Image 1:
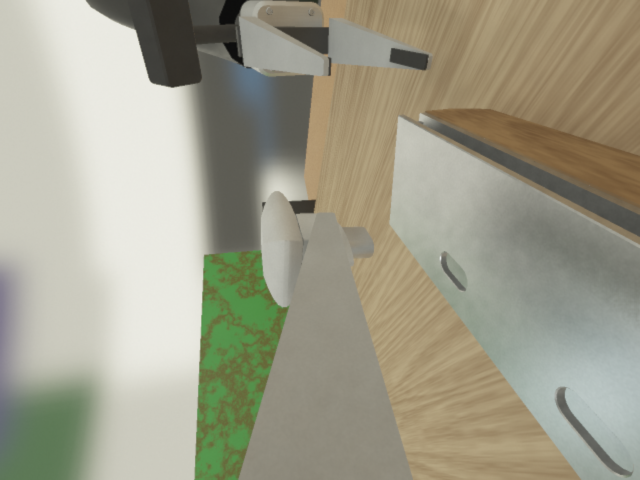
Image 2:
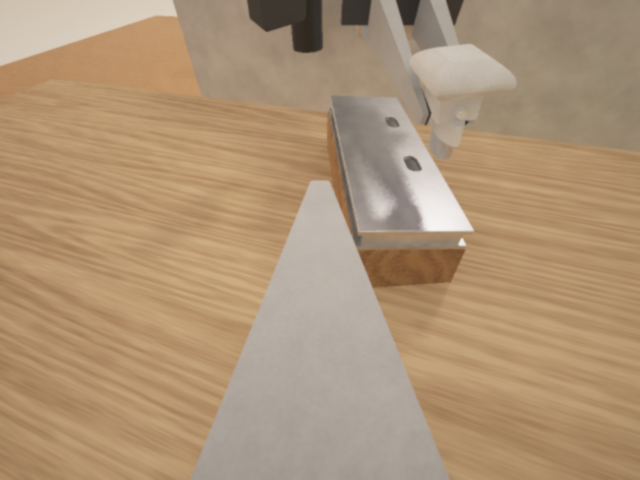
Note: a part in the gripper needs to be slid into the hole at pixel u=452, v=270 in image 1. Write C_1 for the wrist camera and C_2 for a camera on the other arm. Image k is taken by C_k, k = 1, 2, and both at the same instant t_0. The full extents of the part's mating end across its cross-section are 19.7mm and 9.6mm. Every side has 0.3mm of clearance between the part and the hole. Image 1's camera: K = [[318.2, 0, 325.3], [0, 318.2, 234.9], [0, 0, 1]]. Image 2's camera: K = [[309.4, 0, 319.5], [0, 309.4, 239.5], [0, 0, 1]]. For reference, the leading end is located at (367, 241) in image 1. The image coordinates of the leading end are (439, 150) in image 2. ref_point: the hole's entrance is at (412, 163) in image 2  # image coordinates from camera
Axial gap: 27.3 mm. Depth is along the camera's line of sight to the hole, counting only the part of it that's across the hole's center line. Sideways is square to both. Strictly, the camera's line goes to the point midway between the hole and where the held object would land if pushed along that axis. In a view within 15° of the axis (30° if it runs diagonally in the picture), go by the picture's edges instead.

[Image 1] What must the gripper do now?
Swing the part's back end 6 degrees toward the bottom of the picture and 5 degrees to the far side, pivoting on its leading end. Move the part 19.1 mm toward the bottom of the picture and 23.7 mm to the near side. Then guide it straight in.
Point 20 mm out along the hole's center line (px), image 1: (407, 278)
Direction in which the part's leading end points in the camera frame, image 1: [0.97, -0.03, 0.23]
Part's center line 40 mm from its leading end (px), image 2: (456, 75)
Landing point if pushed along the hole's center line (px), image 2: (425, 189)
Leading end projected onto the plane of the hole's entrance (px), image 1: (419, 233)
